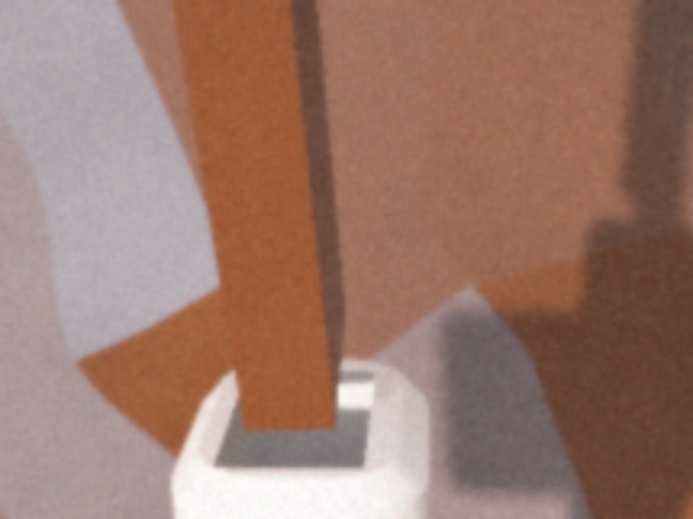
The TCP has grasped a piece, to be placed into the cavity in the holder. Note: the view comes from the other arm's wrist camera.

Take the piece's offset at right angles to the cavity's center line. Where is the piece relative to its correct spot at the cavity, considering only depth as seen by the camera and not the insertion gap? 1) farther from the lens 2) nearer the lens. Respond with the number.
1
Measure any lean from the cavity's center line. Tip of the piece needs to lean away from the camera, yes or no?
No
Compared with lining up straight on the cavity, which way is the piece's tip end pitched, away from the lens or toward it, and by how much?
Away from the lens, 12.4°
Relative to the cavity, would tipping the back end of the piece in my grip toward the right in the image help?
Yes
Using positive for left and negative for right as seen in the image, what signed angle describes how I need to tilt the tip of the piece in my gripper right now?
3.9°
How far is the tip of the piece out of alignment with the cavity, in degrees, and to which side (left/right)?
3.9 degrees, right
